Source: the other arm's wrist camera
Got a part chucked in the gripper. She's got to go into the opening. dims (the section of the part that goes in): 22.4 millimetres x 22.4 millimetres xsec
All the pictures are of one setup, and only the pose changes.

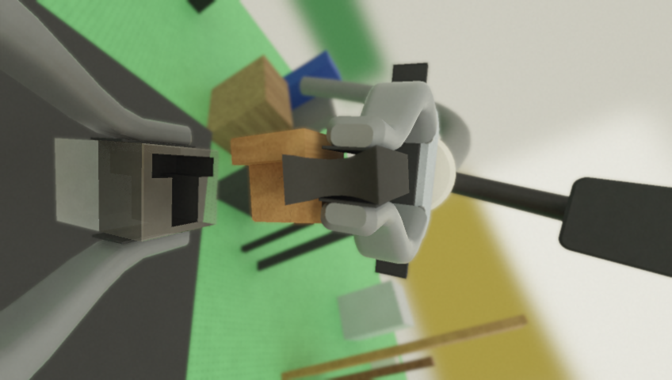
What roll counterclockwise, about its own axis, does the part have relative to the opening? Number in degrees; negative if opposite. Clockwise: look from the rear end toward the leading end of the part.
0.0
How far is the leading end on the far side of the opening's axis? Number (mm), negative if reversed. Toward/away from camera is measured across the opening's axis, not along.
-1
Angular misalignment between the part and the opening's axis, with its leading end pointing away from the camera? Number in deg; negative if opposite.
+4.0
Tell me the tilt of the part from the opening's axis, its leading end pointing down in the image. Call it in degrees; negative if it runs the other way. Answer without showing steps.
+7.1
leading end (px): (260, 181)
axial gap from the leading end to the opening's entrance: 30 mm

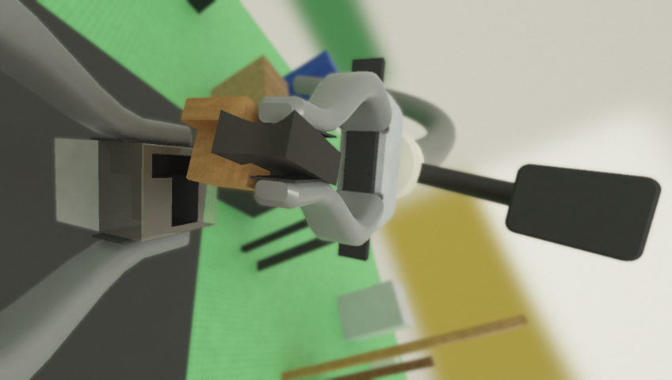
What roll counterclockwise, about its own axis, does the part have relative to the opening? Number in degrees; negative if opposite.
-14.0
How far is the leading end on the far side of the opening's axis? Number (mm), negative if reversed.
-1
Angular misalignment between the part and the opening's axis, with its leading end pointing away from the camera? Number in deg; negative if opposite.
0.0
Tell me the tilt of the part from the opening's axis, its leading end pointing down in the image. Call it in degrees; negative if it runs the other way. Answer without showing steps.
0.0
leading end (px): (205, 148)
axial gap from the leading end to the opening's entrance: 8 mm

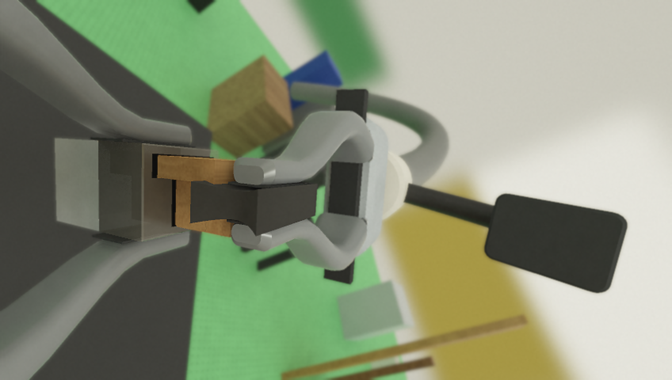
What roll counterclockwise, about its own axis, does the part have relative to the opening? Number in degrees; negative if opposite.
0.0
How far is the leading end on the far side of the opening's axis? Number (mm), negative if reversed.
0
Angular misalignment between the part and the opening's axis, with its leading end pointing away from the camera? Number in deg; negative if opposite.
0.0
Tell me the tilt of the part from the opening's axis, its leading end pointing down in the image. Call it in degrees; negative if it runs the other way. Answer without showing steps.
0.0
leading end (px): (188, 190)
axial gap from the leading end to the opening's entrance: 1 mm

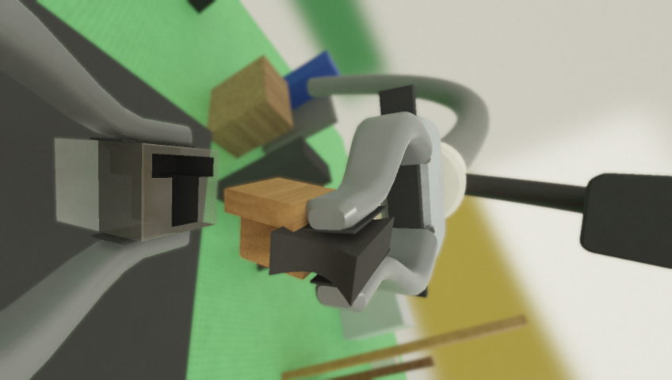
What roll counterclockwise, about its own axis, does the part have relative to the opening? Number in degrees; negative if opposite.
+6.4
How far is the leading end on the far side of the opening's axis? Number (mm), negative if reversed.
+2
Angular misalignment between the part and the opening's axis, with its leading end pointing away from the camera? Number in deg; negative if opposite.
+1.2
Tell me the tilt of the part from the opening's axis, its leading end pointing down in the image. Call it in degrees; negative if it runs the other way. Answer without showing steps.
-5.1
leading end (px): (251, 217)
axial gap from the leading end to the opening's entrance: 26 mm

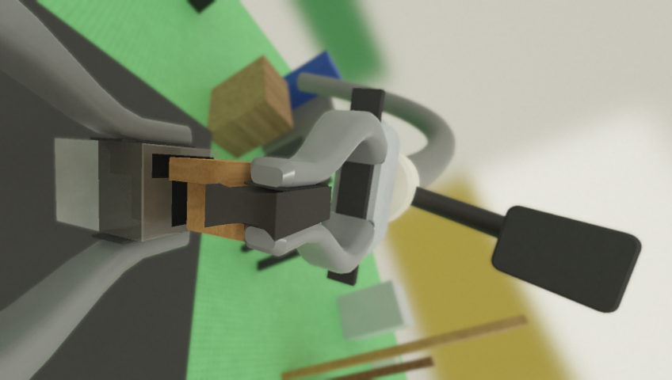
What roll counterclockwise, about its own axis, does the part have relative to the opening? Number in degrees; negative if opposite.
0.0
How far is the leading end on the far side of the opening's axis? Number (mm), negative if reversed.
0
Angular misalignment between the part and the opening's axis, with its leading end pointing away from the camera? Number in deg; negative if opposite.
0.0
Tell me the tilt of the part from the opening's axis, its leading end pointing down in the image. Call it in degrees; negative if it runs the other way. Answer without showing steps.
0.0
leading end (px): (199, 193)
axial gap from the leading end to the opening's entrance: 6 mm

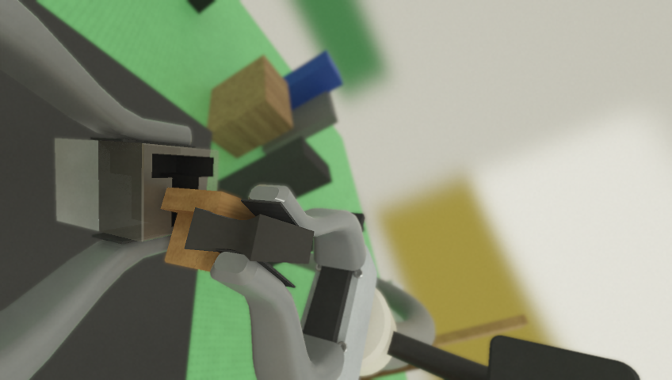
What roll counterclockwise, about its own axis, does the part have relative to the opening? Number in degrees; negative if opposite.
-19.0
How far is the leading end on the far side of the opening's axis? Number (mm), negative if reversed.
+3
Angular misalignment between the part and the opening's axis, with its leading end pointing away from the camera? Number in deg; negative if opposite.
+0.6
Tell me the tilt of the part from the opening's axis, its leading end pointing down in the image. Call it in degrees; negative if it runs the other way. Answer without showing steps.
+2.6
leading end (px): (185, 228)
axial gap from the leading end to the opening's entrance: 1 mm

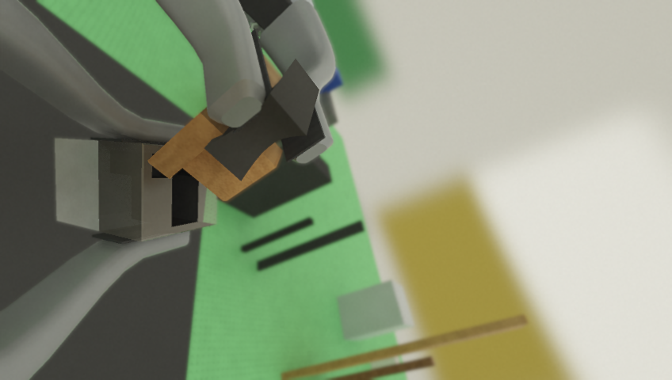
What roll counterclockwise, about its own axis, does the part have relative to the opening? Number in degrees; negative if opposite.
+37.8
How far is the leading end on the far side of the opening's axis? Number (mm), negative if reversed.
-5
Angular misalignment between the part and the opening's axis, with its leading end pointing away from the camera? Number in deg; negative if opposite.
+6.9
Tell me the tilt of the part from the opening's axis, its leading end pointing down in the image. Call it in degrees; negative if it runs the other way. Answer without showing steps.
+32.7
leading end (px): (200, 169)
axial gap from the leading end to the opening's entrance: 11 mm
